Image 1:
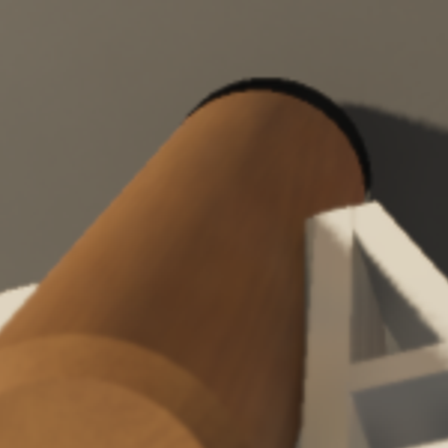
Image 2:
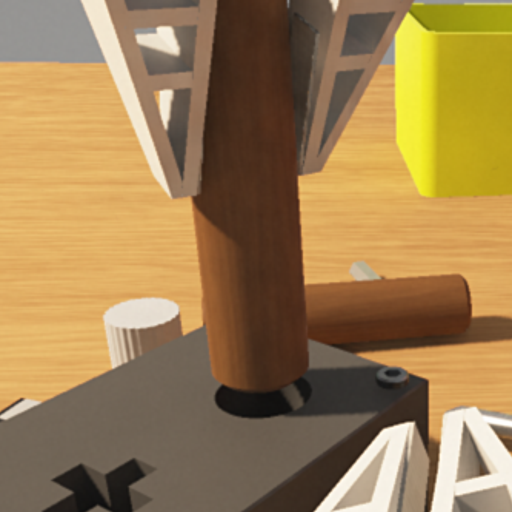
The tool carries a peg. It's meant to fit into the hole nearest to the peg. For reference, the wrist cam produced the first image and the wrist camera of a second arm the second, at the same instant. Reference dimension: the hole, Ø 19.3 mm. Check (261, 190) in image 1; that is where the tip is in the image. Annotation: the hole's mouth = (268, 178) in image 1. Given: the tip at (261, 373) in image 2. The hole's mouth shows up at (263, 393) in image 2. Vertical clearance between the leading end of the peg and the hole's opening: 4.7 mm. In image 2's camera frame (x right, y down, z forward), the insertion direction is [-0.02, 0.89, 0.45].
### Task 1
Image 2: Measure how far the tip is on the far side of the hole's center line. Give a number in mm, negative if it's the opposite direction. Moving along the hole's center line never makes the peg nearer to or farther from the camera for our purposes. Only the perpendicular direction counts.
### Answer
-0.1
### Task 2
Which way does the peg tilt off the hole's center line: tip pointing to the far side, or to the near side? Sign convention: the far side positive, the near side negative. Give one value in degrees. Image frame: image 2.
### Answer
-0.1
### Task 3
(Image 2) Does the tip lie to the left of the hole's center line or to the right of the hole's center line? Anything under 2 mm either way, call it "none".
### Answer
none
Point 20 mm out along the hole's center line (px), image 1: (241, 227)
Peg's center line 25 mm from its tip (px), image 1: (225, 257)
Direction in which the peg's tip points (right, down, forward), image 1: [0.13, -0.16, 0.98]
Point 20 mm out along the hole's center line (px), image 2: (255, 302)
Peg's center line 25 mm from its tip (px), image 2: (251, 255)
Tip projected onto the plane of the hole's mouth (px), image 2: (263, 393)
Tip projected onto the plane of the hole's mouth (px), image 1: (267, 179)
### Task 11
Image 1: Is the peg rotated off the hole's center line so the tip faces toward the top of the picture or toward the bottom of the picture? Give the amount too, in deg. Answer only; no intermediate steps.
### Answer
0.1° down
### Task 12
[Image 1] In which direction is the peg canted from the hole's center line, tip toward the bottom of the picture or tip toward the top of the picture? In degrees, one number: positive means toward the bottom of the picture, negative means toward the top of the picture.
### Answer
0.1
